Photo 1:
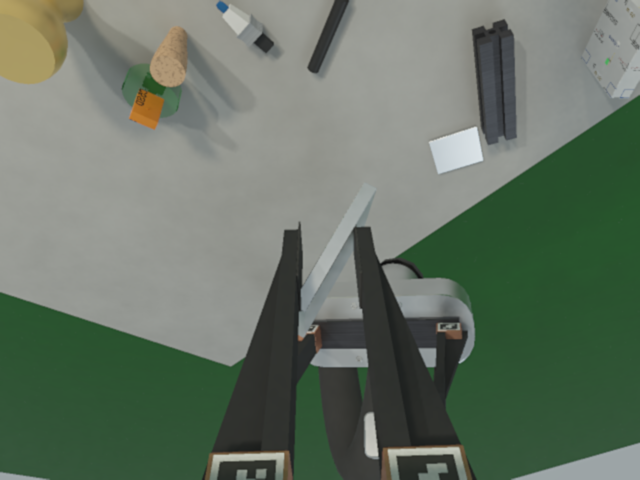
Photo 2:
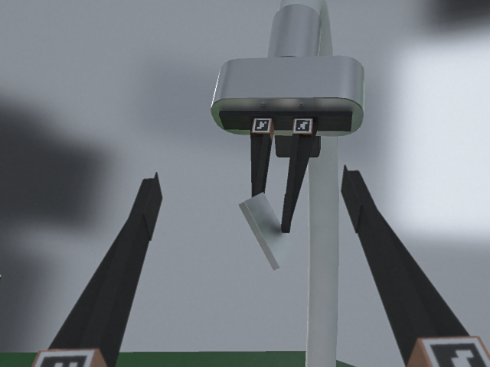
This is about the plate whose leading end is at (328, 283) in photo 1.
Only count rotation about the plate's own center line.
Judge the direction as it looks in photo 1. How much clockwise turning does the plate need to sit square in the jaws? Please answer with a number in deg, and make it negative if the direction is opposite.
-30.9
